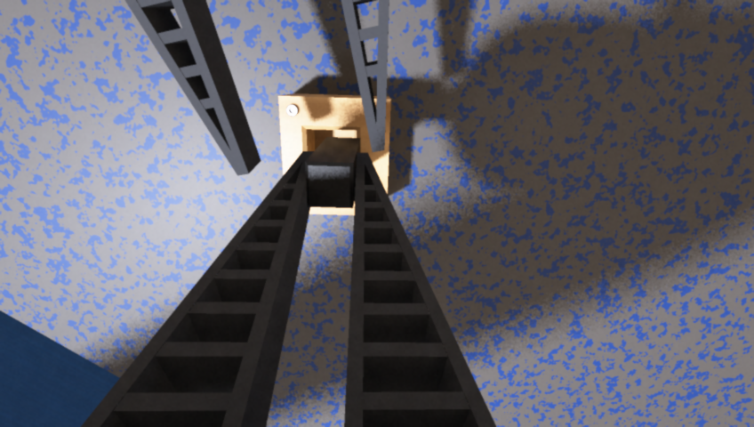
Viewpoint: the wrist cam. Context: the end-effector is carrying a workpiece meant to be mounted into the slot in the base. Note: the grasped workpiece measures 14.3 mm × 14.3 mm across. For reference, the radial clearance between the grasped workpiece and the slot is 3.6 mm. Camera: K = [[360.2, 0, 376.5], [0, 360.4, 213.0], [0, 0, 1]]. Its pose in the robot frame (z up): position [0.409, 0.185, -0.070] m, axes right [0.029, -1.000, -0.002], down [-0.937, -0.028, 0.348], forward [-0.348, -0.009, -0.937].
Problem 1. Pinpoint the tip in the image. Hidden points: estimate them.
(344, 153)

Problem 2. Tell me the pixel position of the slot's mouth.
(331, 155)

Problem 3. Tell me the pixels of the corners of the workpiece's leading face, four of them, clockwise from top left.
(329, 138), (358, 139), (358, 168), (329, 167)

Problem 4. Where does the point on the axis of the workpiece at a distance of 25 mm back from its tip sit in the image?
(338, 167)

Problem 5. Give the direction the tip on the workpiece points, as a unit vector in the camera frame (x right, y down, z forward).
[0.00, -0.35, 0.94]

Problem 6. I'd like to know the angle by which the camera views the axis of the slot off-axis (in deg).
13°

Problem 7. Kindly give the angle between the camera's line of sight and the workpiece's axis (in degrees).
12°

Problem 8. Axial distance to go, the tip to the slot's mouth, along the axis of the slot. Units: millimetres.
Unclear when looking along the axis: roughly 0 to 10 mm. A look from the side would settle it.

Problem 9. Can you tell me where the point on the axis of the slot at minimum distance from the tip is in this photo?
(331, 155)

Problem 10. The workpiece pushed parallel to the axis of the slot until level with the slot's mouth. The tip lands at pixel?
(344, 153)

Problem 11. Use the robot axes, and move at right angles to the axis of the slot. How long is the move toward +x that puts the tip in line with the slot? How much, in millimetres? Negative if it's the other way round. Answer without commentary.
-1.0

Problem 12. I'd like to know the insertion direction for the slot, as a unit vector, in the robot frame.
[0.00, 0.00, -1.00]

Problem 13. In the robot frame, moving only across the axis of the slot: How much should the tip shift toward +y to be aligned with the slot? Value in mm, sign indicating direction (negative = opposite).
5.4

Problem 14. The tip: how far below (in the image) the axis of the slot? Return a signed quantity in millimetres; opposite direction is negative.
-0.8

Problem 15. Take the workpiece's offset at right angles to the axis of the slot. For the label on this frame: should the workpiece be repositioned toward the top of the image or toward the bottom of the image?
Bottom

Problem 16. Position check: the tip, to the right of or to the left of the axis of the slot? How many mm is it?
Right, 5.5 mm

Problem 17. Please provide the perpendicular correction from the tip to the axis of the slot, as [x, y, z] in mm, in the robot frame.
[-1.0, 5.4, 0.0]
